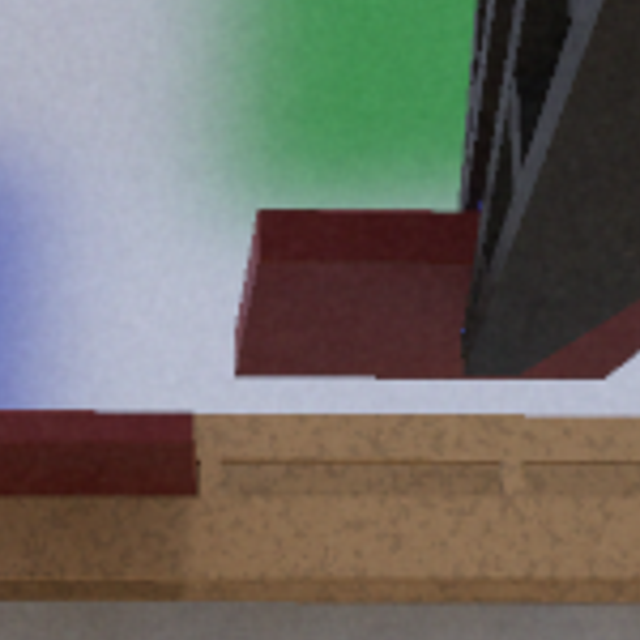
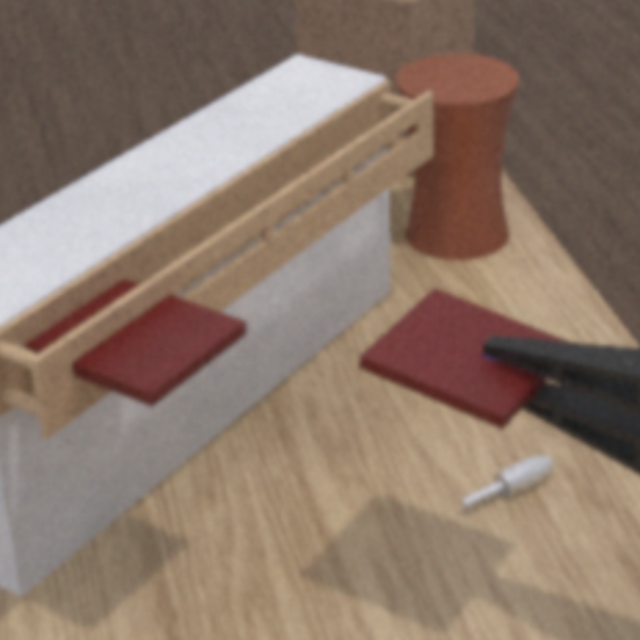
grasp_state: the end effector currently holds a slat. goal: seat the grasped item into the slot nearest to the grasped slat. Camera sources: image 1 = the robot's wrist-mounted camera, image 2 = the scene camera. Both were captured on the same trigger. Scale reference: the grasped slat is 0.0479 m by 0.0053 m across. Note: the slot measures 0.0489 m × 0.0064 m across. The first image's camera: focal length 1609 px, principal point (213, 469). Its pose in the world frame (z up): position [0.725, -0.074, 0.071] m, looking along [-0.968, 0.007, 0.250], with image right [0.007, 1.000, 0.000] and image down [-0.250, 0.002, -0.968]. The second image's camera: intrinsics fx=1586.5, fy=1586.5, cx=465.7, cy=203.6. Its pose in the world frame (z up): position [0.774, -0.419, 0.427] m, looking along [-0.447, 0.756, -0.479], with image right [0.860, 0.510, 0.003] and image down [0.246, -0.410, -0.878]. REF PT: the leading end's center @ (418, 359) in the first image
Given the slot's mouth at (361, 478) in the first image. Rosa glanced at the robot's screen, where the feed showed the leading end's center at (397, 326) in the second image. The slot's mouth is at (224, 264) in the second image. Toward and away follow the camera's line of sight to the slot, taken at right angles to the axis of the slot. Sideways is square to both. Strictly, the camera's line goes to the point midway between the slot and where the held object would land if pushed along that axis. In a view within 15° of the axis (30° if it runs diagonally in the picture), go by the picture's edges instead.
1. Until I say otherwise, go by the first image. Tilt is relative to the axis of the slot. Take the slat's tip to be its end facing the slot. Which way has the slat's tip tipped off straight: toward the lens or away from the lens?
Away from the lens, by 4.7°.
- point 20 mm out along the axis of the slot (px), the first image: (373, 448)
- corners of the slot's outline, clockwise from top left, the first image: (220, 460), (501, 461), (503, 496), (220, 496)
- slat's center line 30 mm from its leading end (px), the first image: (460, 299)
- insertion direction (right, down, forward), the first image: [-0.01, 0.25, 0.97]
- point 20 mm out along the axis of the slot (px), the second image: (270, 279)
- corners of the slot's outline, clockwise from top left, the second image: (179, 287), (266, 227), (267, 242), (181, 303)
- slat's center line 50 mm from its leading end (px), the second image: (529, 381)
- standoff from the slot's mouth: 72.4 mm
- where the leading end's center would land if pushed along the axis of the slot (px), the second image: (225, 269)
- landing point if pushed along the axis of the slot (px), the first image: (363, 491)
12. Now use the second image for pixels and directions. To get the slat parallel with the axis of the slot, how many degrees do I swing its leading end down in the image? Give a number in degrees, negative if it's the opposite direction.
3.6
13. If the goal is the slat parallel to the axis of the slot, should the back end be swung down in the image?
no
